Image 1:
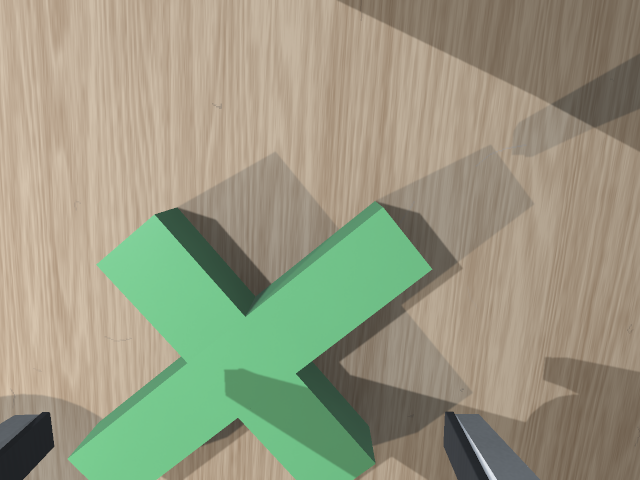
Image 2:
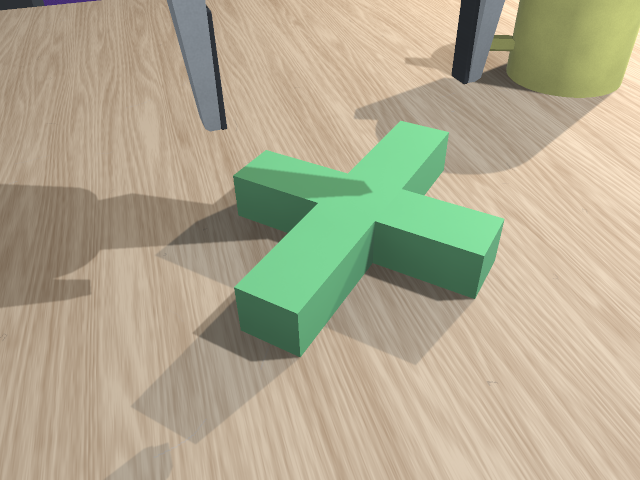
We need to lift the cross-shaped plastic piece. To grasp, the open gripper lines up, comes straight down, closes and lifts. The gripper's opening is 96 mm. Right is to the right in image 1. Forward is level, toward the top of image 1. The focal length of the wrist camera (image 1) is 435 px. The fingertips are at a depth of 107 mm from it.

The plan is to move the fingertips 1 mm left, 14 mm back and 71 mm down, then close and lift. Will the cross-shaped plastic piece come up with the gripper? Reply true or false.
true

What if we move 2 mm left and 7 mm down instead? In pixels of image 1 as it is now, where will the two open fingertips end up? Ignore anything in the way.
[60, 413] and [427, 412]

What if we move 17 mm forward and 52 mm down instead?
[136, 297] and [406, 296]

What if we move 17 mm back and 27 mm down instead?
[111, 426] and [417, 426]

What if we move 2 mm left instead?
[45, 428] and [435, 428]

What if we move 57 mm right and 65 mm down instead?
[298, 329] and [544, 328]

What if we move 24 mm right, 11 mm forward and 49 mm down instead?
[201, 317] and [474, 316]

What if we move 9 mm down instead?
[73, 408] and [434, 407]
